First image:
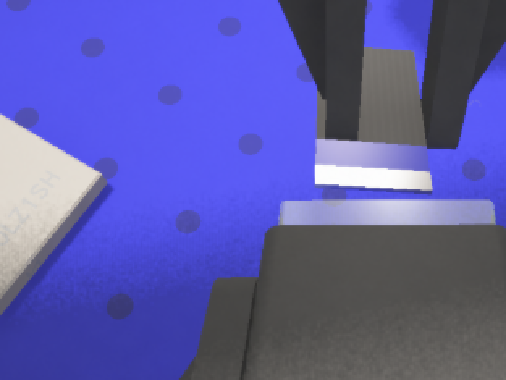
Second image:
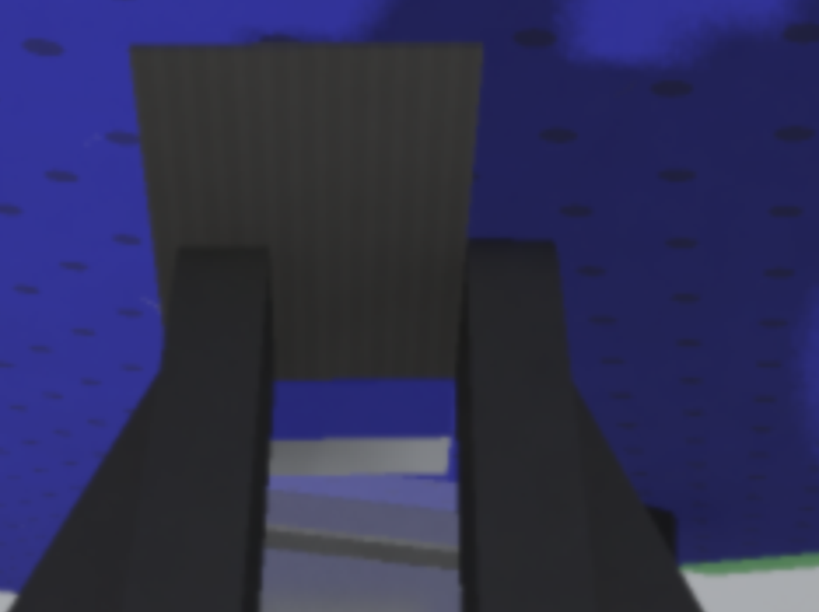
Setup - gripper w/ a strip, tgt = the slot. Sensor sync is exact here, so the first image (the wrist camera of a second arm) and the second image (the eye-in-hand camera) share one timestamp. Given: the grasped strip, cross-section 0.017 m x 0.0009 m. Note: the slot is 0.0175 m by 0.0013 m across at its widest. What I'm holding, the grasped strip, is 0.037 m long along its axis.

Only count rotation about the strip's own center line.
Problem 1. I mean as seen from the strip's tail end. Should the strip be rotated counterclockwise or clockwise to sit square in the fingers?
Clockwise
